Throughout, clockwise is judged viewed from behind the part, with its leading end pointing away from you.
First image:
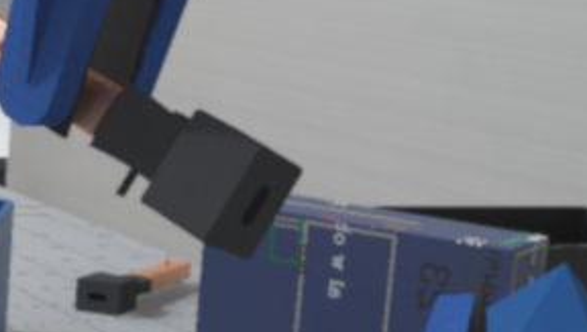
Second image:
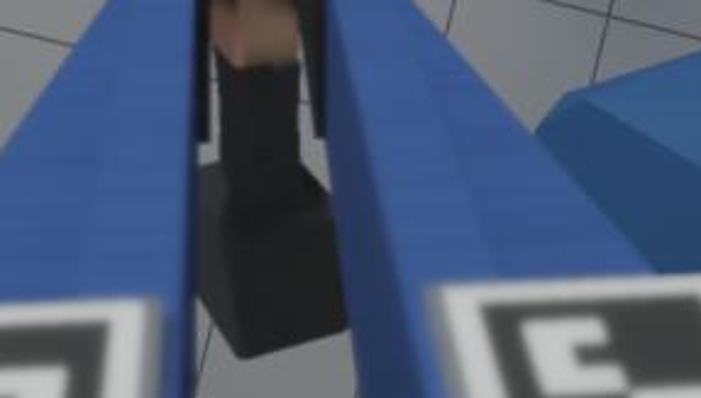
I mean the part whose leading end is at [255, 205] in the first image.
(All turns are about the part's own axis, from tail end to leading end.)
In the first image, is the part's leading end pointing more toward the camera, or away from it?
Toward
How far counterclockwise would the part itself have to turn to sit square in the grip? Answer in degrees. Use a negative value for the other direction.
-19
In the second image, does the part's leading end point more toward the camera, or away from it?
Away
